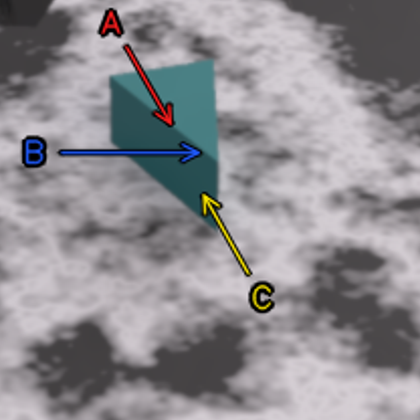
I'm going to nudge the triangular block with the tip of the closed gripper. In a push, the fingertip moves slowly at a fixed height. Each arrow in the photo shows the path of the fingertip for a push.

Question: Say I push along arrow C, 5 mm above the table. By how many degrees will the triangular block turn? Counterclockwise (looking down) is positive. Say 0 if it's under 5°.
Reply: 0
